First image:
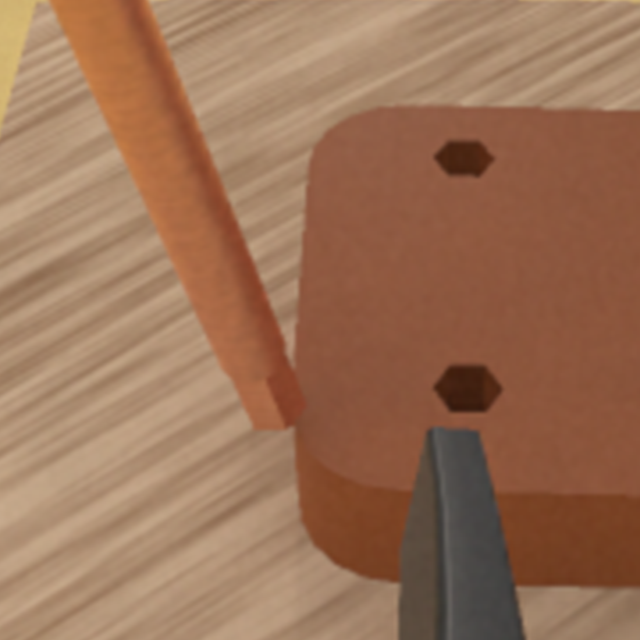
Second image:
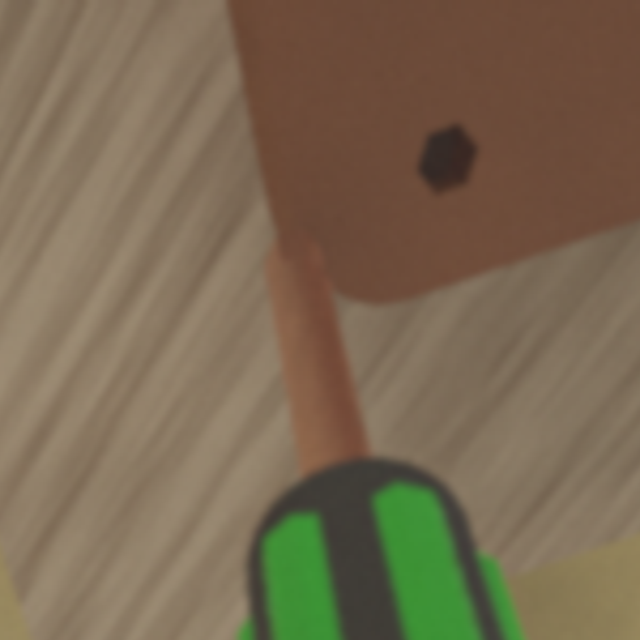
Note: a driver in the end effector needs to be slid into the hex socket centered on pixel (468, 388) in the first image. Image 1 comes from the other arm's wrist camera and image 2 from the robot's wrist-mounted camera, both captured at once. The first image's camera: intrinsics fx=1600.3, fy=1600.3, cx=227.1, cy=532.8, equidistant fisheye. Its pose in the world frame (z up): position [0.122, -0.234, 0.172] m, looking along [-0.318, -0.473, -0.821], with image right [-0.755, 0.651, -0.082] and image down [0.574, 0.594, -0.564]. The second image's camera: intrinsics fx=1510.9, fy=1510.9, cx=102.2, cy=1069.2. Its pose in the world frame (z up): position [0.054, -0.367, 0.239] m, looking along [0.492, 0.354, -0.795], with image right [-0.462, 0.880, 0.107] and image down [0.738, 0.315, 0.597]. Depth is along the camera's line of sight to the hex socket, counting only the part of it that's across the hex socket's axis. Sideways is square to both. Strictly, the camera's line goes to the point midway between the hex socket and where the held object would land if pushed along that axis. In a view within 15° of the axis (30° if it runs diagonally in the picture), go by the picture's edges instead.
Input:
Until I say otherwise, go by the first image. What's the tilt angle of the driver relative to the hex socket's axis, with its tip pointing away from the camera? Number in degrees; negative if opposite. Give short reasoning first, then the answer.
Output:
Tip at (275, 407)
50 mm back along its center line: (128, 67)
If it were straight, that would be at (237, 8)
The difference has a component of 44.6 px towards the camera
At about 7.89 px/mm, that's 44.6 / 7.89 = 5.7 mm
Its rear end leans asin(5.7 / 50) = 7° that way, so its tip points away from the camera
=> +7
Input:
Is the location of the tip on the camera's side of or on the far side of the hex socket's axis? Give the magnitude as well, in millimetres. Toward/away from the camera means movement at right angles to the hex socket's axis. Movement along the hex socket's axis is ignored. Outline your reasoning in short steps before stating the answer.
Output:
The first image: tip at (275, 407), hex socket at (468, 388)
The second image: tip at (292, 258), hex socket at (447, 159)
Let g be the gap along the axis, d the offset away from the first image's camera, and s the offset to the right in the first image
s ≈ -19.6 mm
In the first image it looks -3.1 mm out along the axis: 0.64 g + 0.77 d + 0.07 s = -3.1
In the second image it looks -12.4 mm out along the axis: 0.31 g - 0.58 d + 0.75 s = -12.4
Solving: g = 1.3 mm, d = -3.3 mm
=> 3.3 mm to the camera's side
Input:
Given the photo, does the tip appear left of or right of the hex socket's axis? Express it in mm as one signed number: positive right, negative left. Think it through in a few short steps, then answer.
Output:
Tip at (275, 407), hex socket at (468, 388)
Gap along the axis ≈ 1.3 mm
Pushed straight in, it lands at (276, 415)
Its miss has a component of 192.0 px left
Scale that way ≈ 9.8 px/mm
Offset = 192.0 / 9.8 = 19.6 mm
=> -19.6
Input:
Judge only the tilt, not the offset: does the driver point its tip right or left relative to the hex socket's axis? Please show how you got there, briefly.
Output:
Tip at (275, 407)
50 mm back along its center line: (128, 67)
If it were straight, that would be at (237, 8)
The difference has a component of 105.7 px left
At about 12.9 px/mm, that's 105.7 / 12.9 = 8.2 mm
Its rear end leans asin(8.2 / 50) = 9° that way, so its tip points right
=> Right
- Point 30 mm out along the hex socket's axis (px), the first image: (478, 173)
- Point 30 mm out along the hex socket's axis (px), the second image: (536, 195)
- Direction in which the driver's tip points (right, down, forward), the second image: [0.01, -0.72, 0.69]
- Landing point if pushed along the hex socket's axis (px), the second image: (290, 256)
